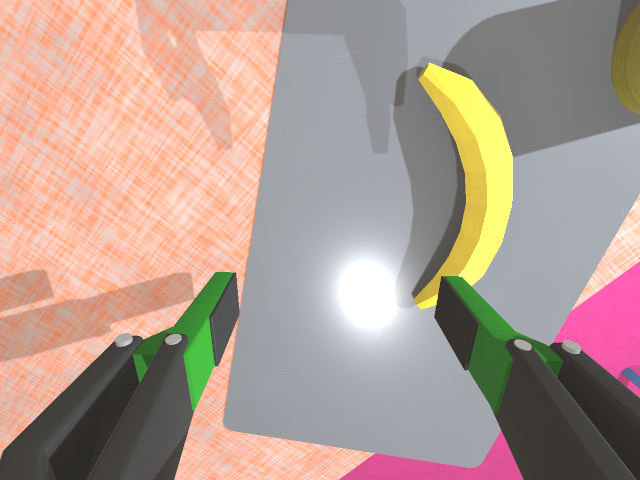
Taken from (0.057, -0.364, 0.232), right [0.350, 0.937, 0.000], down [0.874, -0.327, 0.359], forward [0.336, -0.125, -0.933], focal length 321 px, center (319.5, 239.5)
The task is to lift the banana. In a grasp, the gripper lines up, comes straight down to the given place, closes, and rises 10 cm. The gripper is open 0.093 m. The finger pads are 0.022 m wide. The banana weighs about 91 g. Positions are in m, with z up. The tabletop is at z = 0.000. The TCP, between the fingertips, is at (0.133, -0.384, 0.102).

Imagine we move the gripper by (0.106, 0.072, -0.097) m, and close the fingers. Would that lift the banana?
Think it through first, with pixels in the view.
Open fingertips: (399, 311) and (511, 313)
Their height above the table: 0.005 m
Way in: clear.
The fingers overlap it by 0.009 m from their tips.
They only catch its edge, so the first finger pushes it aside.
Answer: No

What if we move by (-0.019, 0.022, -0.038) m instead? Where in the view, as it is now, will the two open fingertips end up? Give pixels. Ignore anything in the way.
(276, 217) and (446, 220)

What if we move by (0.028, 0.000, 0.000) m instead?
(262, 339) and (450, 342)
